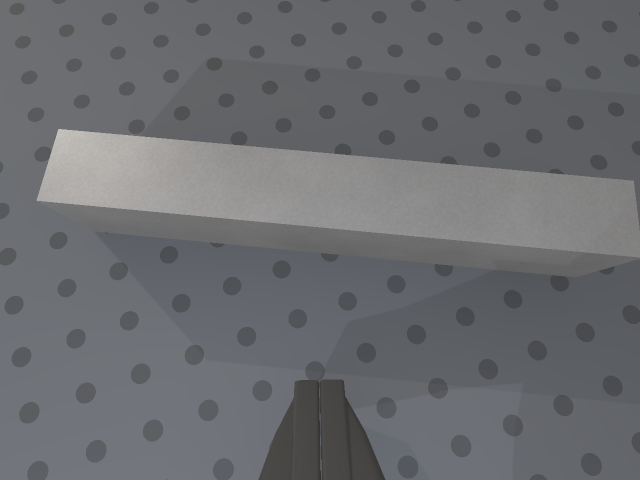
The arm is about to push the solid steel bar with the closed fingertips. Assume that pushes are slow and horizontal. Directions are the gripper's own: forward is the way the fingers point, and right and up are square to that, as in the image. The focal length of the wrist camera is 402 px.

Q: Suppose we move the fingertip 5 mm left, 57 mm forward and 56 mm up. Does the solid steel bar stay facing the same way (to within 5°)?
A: No.

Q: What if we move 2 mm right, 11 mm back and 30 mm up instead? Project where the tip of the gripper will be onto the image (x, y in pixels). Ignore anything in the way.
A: (325, 354)
